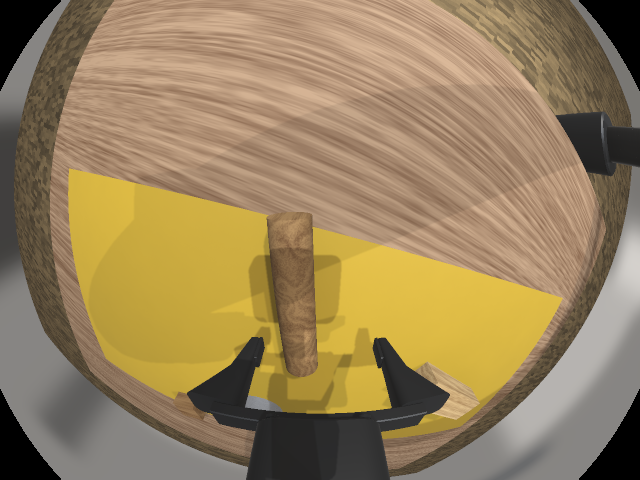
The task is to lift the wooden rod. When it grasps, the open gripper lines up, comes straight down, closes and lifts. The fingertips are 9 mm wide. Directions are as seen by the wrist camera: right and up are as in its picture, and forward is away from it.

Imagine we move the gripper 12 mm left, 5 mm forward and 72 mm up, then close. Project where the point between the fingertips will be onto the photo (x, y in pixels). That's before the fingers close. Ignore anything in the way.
[296, 218]

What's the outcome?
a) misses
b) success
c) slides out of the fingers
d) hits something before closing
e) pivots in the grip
b

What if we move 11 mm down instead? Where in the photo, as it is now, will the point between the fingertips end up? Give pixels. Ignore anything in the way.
[318, 360]
